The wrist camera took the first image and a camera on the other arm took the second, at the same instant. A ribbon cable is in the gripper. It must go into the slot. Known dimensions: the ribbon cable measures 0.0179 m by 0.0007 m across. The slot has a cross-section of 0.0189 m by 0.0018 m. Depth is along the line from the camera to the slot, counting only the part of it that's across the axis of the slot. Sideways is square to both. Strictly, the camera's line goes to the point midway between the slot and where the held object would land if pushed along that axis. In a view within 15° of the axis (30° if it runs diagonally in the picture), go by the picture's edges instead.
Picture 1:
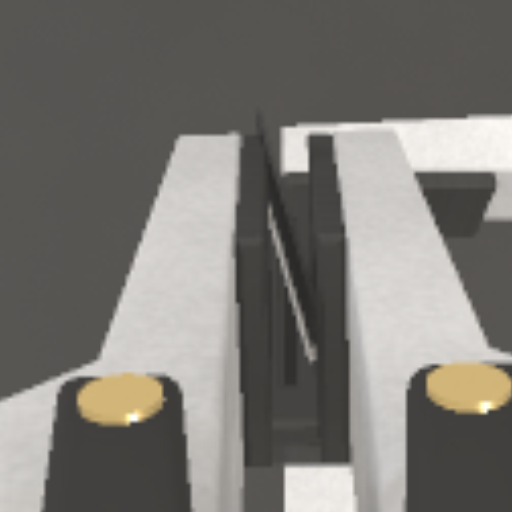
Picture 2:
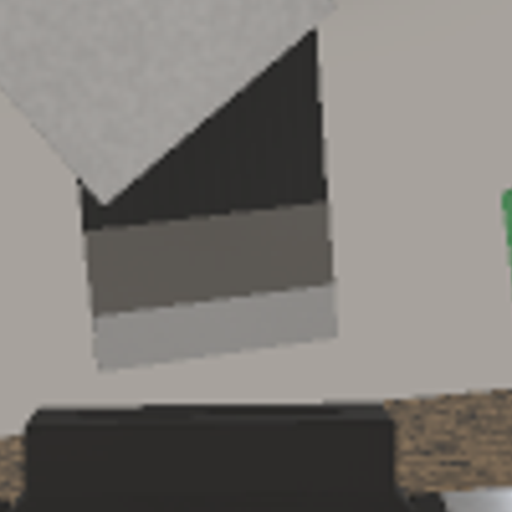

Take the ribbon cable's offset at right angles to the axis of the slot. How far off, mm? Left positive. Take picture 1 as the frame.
-1 mm
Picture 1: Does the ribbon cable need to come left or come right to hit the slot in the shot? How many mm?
Left, 1 mm
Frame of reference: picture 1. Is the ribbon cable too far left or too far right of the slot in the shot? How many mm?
Right, 1 mm
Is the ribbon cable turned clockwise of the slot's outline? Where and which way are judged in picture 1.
No.
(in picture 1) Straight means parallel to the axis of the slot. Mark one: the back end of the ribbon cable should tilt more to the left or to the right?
left
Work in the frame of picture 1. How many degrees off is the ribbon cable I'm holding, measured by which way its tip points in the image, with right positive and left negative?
-4°
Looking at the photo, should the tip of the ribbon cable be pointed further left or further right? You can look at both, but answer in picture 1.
It should be pointed further right.
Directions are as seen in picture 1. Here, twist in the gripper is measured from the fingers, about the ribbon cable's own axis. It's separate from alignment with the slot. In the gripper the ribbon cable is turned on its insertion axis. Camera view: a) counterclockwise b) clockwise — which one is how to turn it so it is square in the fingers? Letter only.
b
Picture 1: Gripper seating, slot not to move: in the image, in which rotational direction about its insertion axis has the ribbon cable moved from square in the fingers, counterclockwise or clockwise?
Counterclockwise
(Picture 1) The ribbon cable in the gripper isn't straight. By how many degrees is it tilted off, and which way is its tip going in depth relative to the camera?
6°, tip away from the camera
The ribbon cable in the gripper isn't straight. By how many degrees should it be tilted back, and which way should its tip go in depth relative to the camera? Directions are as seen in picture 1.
6°, tip toward the camera
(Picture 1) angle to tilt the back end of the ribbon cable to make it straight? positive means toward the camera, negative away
-6°
